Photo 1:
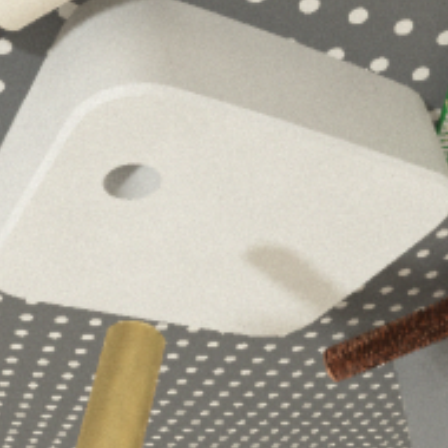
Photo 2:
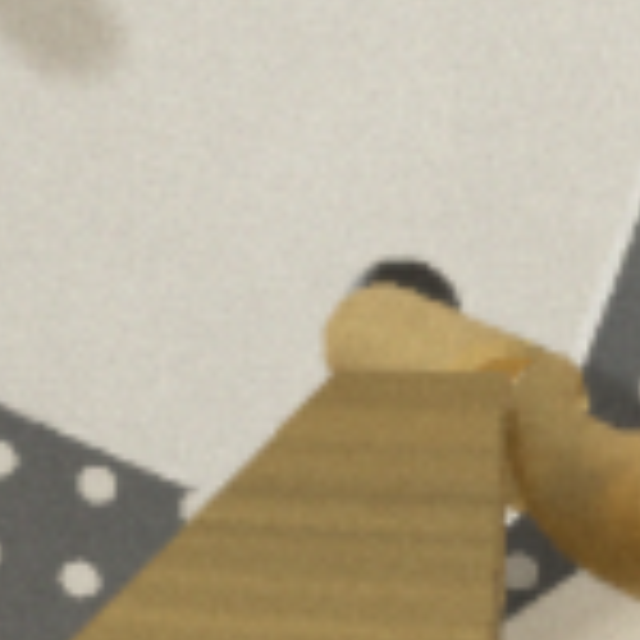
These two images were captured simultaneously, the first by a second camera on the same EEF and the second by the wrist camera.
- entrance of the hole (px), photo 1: [132, 182]
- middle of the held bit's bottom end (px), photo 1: [137, 332]
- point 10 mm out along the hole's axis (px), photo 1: [137, 239]
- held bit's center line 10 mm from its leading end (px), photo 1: [120, 401]
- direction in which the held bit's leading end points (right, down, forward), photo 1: [0.27, -0.80, 0.54]
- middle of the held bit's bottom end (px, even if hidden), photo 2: [382, 343]
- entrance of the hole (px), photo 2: [402, 314]
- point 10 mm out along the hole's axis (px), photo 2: [388, 325]
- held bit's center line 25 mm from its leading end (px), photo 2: [468, 393]
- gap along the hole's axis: 24.4 mm
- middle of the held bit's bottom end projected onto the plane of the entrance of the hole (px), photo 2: [415, 315]
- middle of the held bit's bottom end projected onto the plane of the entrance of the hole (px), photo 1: [125, 182]

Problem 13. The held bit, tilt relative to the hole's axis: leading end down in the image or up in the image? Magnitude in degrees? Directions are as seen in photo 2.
0.8° up

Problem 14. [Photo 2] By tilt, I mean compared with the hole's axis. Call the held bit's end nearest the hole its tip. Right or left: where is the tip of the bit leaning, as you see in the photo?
left

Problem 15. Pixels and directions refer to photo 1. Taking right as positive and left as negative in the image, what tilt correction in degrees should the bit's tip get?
-15.5°

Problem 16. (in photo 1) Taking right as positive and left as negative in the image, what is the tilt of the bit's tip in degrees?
15.5°
